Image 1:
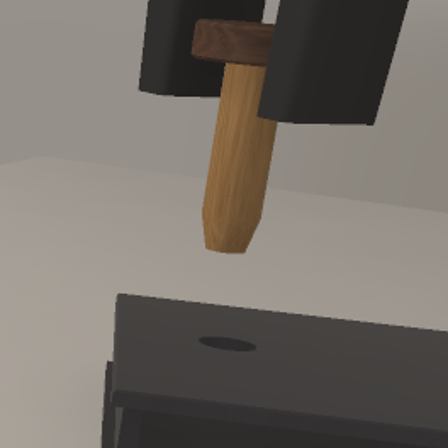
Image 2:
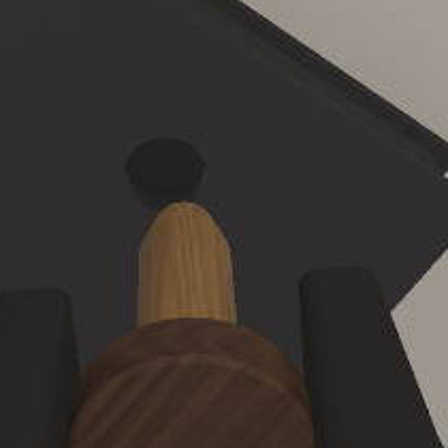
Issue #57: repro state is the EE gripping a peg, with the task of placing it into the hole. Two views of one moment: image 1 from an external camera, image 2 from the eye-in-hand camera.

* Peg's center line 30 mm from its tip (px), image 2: [190, 407]
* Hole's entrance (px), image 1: [227, 343]
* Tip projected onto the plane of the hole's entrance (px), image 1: [209, 341]
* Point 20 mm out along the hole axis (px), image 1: [247, 229]
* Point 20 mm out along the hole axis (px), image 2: [166, 265]
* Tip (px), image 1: [225, 250]
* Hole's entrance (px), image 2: [164, 174]
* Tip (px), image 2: [183, 228]
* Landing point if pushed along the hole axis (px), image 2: [181, 158]
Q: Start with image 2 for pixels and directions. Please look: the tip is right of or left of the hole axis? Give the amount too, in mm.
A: Right, 2.1 mm
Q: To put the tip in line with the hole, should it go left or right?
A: Left
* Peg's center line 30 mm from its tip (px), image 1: [255, 71]
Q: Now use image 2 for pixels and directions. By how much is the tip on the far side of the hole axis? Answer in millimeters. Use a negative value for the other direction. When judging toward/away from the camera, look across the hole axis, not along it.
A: -2.2
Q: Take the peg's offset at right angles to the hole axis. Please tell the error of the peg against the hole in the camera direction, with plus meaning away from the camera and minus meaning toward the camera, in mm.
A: -2.2 mm
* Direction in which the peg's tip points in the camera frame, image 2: [-0.03, -0.30, 0.95]
